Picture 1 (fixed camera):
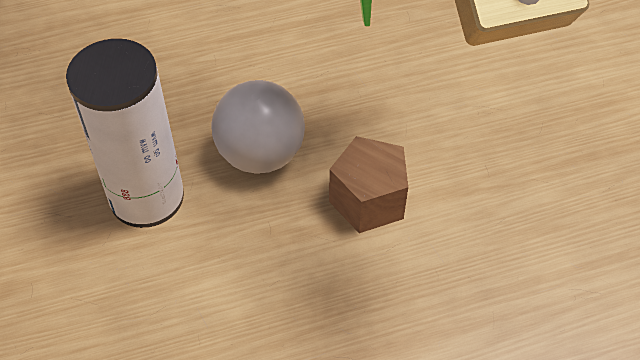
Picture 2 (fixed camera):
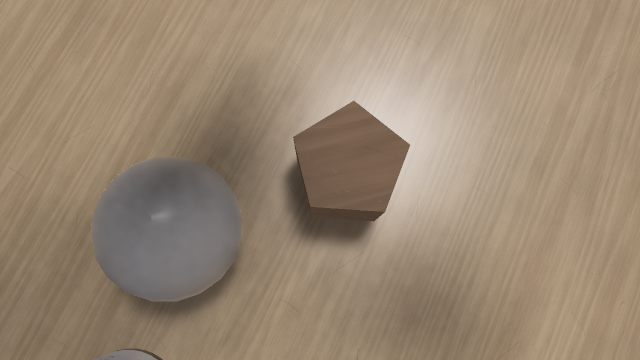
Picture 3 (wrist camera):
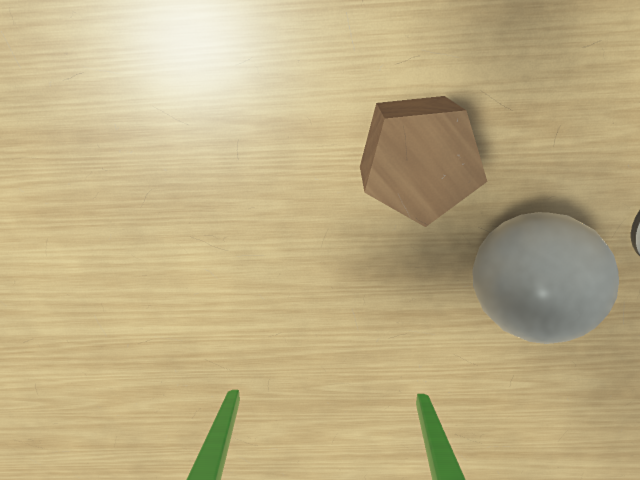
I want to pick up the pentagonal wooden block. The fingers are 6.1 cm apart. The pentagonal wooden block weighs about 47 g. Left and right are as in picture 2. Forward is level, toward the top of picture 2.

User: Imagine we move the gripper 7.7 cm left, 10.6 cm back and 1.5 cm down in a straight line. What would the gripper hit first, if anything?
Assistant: Nothing
